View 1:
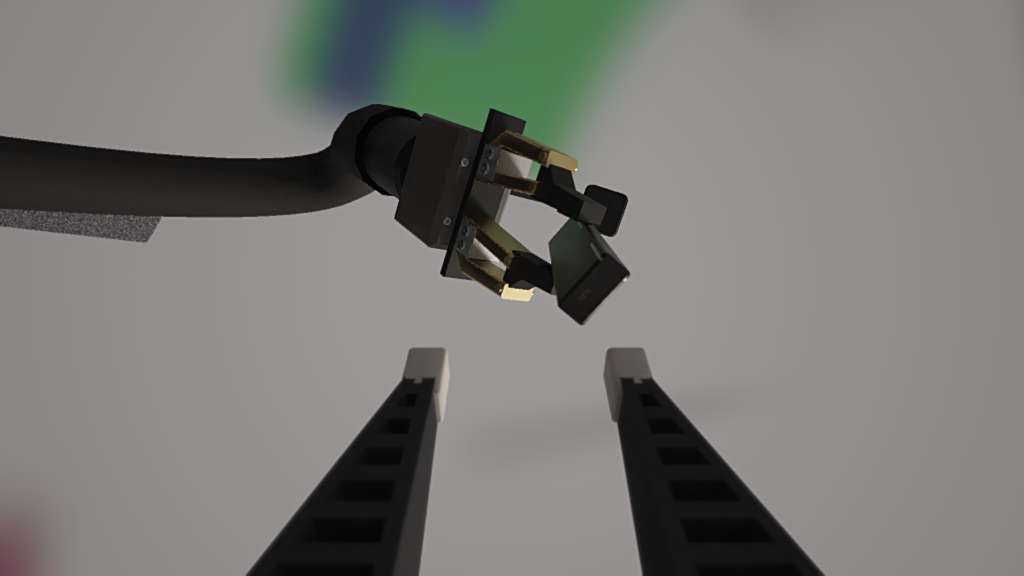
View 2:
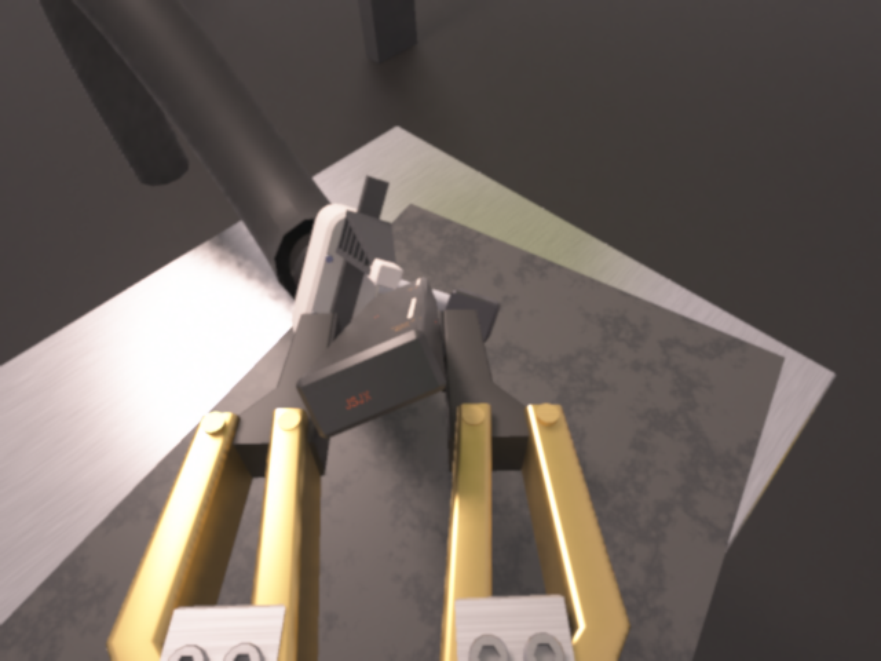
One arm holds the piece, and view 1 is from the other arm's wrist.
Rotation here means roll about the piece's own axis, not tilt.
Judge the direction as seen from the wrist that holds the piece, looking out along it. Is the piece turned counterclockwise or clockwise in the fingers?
counterclockwise
